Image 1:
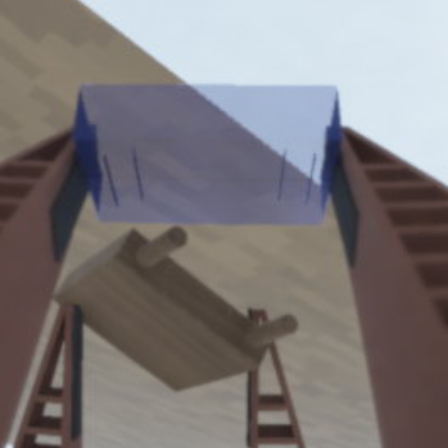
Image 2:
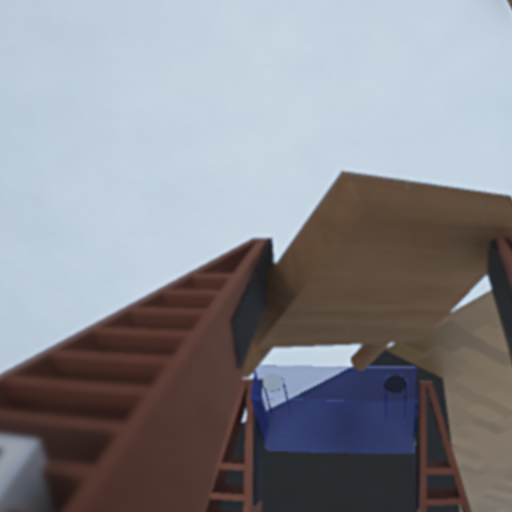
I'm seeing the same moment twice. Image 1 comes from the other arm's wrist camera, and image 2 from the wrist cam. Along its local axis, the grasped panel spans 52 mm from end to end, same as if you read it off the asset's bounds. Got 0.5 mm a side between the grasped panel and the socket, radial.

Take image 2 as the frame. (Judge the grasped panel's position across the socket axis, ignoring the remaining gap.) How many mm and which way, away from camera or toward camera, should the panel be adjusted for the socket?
7.0 mm away from the camera.
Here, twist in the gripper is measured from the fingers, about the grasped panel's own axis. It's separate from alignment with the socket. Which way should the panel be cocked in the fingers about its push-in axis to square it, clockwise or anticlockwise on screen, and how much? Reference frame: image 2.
clockwise, 27°
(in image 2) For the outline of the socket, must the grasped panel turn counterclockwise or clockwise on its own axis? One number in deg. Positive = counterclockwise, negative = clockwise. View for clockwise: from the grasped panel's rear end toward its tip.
-26
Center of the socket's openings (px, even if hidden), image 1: (210,199)
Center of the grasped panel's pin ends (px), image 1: (237,281)
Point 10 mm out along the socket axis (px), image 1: (211,225)
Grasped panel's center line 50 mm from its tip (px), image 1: (126,332)
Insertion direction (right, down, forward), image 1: [-0.04, -0.63, -0.77]
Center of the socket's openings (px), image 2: (333,382)
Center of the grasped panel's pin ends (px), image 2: (302,367)
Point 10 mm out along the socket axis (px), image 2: (331,358)
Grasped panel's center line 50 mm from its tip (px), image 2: (439,210)
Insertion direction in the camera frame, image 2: [0.03, 0.77, 0.64]
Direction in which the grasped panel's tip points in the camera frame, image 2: [-0.51, 0.69, 0.52]
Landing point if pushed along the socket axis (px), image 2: (310,411)
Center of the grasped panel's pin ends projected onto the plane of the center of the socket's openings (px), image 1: (238,241)
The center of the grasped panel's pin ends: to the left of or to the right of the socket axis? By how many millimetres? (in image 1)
Right, 4.8 mm
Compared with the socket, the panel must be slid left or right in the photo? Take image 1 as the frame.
Left
